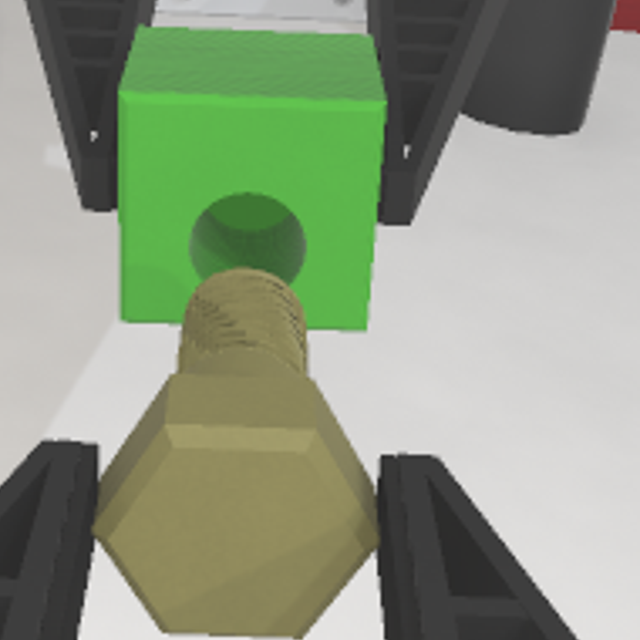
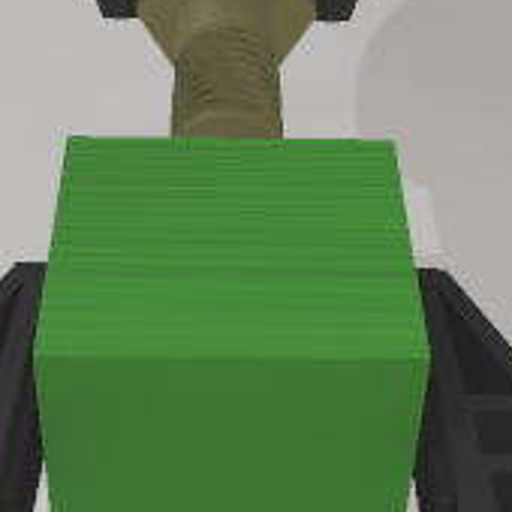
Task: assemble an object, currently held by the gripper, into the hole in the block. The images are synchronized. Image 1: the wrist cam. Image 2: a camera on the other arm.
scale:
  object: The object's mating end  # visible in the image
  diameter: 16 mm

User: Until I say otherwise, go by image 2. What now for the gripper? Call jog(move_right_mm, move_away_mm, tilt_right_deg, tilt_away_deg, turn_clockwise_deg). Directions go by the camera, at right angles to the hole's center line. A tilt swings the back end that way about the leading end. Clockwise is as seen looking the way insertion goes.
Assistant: jog(0.0, -0.1, 0, 0, 0)
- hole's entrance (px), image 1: (247, 248)
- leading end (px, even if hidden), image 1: (244, 322)
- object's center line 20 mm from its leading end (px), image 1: (241, 397)
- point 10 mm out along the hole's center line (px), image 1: (246, 277)
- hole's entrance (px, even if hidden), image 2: (226, 275)
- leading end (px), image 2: (226, 159)
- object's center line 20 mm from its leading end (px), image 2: (226, 78)
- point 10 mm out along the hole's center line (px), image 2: (226, 223)
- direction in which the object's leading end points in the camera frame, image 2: [0.01, 0.63, -0.77]
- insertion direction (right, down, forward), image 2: [0.01, 0.63, -0.77]
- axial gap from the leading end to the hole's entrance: 23.7 mm
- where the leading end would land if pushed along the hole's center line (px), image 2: (226, 276)
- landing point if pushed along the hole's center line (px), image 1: (247, 248)
